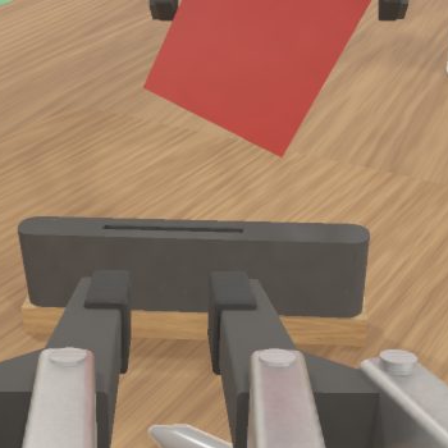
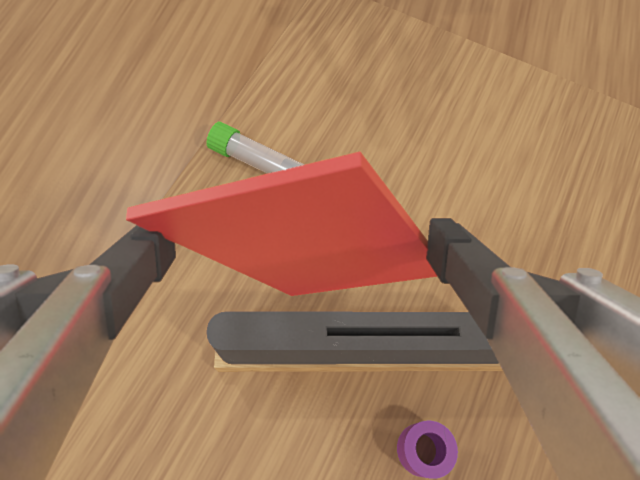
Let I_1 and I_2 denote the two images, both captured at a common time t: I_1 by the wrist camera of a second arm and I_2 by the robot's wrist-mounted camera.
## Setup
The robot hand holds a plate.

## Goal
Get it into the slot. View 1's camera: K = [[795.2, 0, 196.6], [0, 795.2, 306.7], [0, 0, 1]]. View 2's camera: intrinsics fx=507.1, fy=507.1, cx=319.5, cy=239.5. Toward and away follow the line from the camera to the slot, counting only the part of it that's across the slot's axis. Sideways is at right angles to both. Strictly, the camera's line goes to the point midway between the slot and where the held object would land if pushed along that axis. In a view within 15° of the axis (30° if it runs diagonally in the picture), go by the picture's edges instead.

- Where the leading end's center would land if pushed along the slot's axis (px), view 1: (215, 236)
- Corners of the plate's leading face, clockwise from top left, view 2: (291, 287), (447, 266), (448, 275), (291, 296)

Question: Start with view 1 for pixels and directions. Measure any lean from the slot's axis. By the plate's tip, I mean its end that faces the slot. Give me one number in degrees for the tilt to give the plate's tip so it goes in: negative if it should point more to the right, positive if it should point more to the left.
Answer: -27°

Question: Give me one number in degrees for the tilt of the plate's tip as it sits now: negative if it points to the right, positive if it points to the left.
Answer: +27°
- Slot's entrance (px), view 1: (172, 228)
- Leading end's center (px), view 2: (364, 282)
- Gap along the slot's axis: 47.9 mm

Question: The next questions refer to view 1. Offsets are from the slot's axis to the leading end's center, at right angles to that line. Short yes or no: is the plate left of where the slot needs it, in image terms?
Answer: No

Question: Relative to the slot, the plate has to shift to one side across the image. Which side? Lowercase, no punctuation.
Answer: left
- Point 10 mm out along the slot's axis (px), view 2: (398, 325)
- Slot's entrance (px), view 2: (393, 331)
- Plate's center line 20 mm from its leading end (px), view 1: (238, 73)
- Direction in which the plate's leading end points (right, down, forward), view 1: [-0.43, 0.76, 0.49]
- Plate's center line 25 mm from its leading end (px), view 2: (337, 262)
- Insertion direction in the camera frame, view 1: [0.03, 0.84, 0.55]
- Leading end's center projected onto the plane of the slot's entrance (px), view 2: (351, 317)
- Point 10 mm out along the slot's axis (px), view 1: (171, 206)
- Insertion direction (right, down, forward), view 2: [-0.04, 0.39, 0.92]

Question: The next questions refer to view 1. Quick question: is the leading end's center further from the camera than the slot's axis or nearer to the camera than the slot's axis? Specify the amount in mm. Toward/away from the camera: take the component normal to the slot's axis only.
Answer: 8.5 mm nearer
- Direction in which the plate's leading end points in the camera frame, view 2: [0.41, 0.31, 0.86]
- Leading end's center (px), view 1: (213, 122)
